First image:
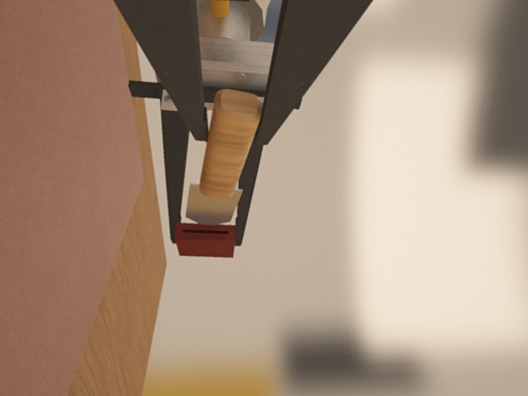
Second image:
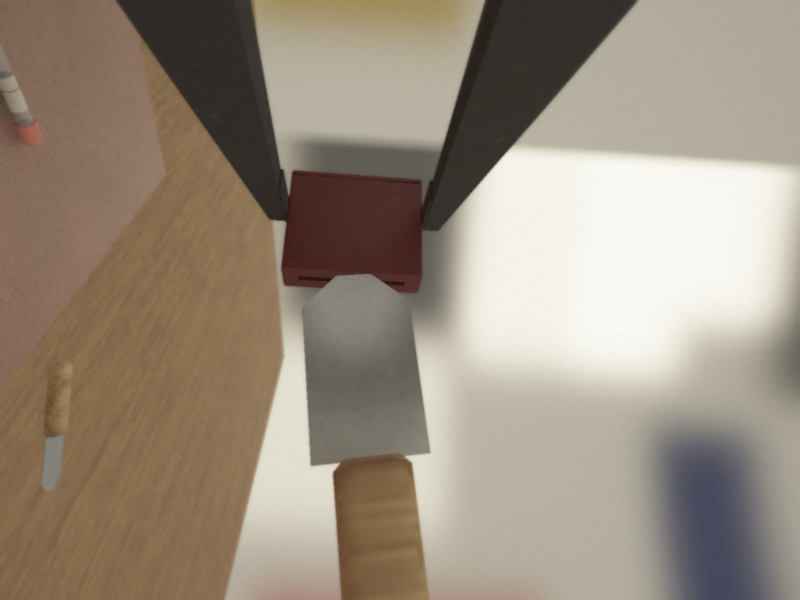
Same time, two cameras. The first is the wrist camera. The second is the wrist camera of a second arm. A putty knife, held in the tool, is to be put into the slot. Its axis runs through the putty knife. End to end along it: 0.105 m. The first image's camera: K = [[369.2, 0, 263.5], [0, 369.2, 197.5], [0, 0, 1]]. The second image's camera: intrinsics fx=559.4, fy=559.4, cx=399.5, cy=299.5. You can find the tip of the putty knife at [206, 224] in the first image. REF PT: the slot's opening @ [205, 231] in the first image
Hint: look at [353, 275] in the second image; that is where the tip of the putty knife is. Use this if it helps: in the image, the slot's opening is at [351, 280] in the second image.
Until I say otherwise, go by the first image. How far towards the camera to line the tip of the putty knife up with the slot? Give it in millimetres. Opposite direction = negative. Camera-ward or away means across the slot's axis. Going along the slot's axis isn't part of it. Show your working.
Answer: The first image: tip at [206, 224], slot at [205, 231]
The second image: tip at [353, 275], slot at [351, 280]
Let g be the gap along the axis, d the offset away from the first image's camera, and s the offset to the right in the first image
s ≈ 0.9 mm
In the first image it looks 4.3 mm out along the axis: 0.4 g + 0.92 d = 4.3
In the second image it looks -1.4 mm out along the axis: 0.89 g - 0.45 d - 0.06 s = -1.4
Solving: g = 0.7 mm, d = 4.4 mm
=> 4.4
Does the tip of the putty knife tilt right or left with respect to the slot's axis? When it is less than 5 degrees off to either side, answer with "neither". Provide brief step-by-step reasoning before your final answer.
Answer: Tip at [206, 224]
50 mm back along its center line: [218, 181]
If it were straight, that would be at [203, 180]
The difference has a component of 14.1 px right
At about 2.13 px/mm, that's 14.1 / 2.13 = 6.6 mm
Its rear end leans asin(6.6 / 50) = 8° that way, so its tip points left
=> left
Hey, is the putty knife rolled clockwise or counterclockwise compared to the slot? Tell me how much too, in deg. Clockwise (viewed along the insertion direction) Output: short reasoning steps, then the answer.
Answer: Across its tip, its midline runs from [199, 223] to [213, 224]
Matched to the slot, that would run from [199, 223] to [213, 224]
So it's rolled about 0°
=> 0 degrees
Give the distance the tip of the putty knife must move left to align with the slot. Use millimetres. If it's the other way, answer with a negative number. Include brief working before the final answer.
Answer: Tip at [206, 224], slot at [205, 231]
Gap along the axis ≈ 0.7 mm
Pushed straight in, it lands at [206, 224]
Its miss has a component of 1.5 px right
Scale that way ≈ 1.72 px/mm
Offset = 1.5 / 1.72 = 0.9 mm
=> 0.9
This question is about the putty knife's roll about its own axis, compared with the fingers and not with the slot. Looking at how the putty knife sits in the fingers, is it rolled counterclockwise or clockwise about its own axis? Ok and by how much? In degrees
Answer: 0 degrees
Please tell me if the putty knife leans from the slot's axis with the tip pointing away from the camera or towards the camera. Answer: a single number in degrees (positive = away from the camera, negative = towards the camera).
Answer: 1
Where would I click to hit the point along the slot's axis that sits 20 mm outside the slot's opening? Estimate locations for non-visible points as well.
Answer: [204, 216]
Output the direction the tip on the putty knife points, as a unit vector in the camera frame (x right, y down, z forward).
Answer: [-0.24, 0.47, 0.85]
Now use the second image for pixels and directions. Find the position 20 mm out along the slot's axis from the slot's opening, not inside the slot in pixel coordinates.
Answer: [347, 355]
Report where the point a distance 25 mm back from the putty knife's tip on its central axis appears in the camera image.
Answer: [362, 372]
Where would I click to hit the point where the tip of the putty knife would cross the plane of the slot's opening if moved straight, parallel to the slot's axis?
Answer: [353, 272]
